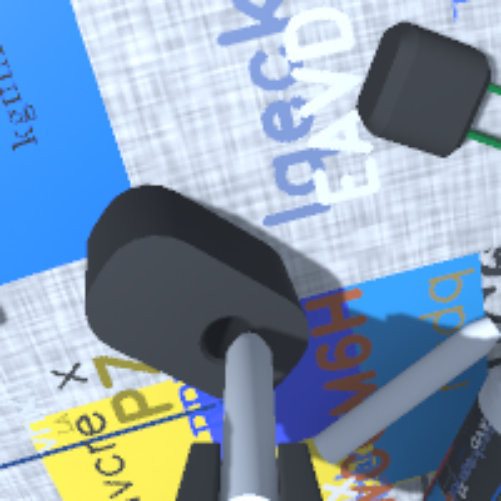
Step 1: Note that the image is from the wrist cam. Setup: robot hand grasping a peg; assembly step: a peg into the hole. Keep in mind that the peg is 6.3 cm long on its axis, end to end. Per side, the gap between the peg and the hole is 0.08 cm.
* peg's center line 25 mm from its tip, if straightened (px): x=267, y=411
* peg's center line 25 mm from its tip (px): x=249, y=401
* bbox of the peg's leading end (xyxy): [234, 332, 263, 358]
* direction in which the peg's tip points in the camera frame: [0.00, -0.55, 0.83]
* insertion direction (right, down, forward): [-0.15, -0.63, 0.76]
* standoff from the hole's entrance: 2 mm

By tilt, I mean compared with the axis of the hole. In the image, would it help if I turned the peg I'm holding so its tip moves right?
No
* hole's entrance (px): x=229, y=341

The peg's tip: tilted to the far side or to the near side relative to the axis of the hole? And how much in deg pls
8° to the far side

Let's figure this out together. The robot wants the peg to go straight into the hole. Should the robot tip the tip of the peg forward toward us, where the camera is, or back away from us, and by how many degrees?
Forward toward us, 8 degrees.
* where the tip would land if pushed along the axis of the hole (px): x=248, y=341
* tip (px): x=249, y=345

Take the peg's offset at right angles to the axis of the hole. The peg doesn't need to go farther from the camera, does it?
No, it doesn't.

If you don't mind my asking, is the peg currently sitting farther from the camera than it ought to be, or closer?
farther
